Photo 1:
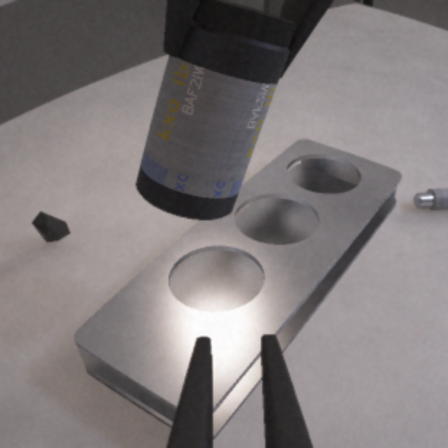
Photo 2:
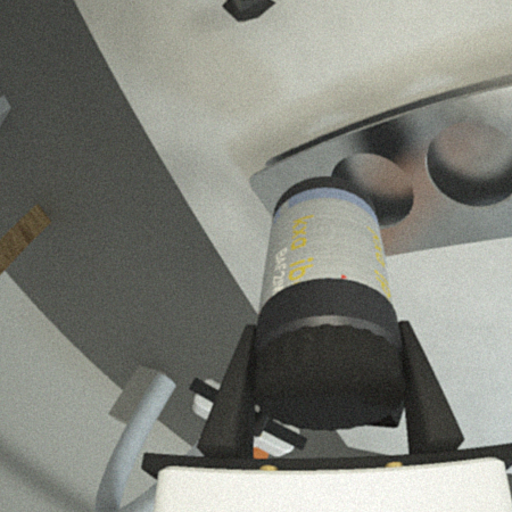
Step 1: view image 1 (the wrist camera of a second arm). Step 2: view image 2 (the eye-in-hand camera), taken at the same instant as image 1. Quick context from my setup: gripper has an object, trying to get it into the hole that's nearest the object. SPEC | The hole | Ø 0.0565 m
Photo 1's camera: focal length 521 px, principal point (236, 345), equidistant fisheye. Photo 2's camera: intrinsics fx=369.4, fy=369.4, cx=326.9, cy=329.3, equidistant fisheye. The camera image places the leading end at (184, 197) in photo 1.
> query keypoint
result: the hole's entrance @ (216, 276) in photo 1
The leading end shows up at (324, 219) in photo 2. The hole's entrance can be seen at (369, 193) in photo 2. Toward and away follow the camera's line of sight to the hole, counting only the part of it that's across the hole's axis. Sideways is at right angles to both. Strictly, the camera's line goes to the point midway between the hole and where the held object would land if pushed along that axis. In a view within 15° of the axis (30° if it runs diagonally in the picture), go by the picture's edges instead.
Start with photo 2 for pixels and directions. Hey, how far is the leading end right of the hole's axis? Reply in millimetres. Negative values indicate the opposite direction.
-14.5
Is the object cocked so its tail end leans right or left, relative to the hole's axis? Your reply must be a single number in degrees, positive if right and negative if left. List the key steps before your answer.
Leading end at (324, 219)
50 mm back along its center line: (326, 286)
If it were straight, that would be at (283, 285)
The difference has a component of 38.2 px right
At about 2.36 px/mm, that's 38.2 / 2.36 = 16.2 mm
Its tail end leans asin(16.2 / 50) = 19° that way, so its leading end points left
Answer: +19
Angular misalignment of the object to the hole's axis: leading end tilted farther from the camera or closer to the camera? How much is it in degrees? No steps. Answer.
farther, 11°
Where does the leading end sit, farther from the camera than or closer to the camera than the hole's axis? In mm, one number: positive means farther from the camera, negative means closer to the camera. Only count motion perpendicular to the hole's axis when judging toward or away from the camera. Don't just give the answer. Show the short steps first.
Photo 2: leading end at (324, 219), hole at (369, 193)
Photo 1: leading end at (184, 197), hole at (216, 276)
Let g be the gap along the axis, d the offset away from photo 2's camera, and s the offset to the right in photo 2
s ≈ -14.5 mm
In photo 2 it looks 23.1 mm out along the axis: 0.57 g + 0.82 d + 0.04 s = 23.1
In photo 1 it looks 43.2 mm out along the axis: 0.72 g - 0.69 d - 0.02 s = 43.2
Solving: g = 52.4 mm, d = -7.5 mm
Answer: -7.5
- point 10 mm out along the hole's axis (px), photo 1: (215, 264)
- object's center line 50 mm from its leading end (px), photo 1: (210, 108)
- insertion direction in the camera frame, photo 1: [0.02, 0.62, 0.78]
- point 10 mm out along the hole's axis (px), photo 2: (365, 201)
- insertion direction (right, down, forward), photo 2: [0.35, -0.76, 0.55]
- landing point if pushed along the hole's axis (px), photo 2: (354, 173)
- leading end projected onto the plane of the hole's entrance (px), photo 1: (191, 269)
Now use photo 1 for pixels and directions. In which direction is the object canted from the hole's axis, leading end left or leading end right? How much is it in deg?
left, 20°
